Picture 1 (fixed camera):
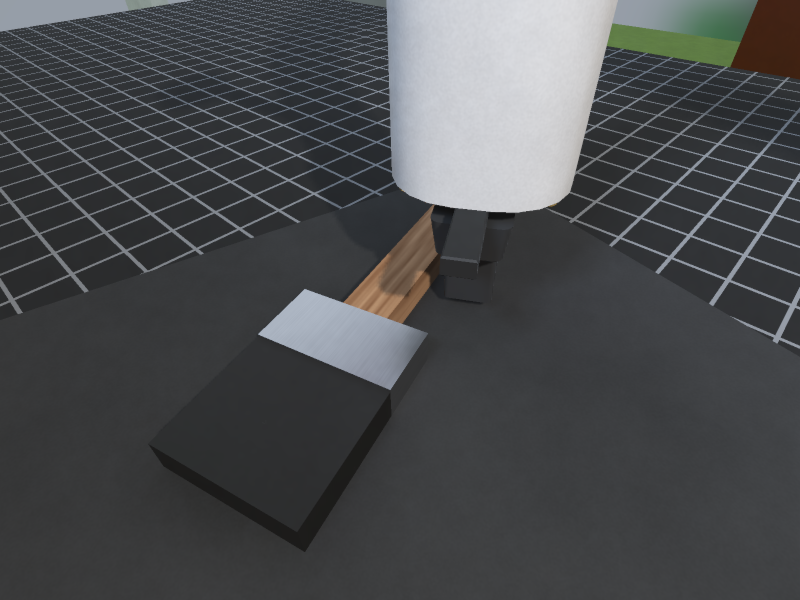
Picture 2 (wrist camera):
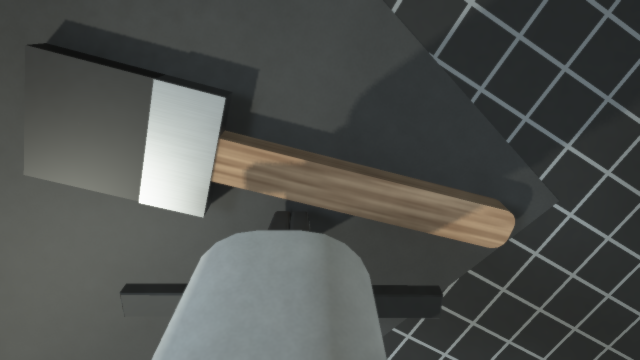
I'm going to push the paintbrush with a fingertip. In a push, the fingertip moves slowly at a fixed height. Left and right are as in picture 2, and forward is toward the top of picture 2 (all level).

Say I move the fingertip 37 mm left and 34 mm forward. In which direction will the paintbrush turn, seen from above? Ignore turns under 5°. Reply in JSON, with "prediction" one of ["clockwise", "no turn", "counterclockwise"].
{"prediction": "no turn"}

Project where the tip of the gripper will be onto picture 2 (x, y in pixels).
(196, 156)

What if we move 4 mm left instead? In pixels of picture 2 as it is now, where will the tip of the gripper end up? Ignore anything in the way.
(283, 230)

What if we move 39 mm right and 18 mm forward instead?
(384, 190)
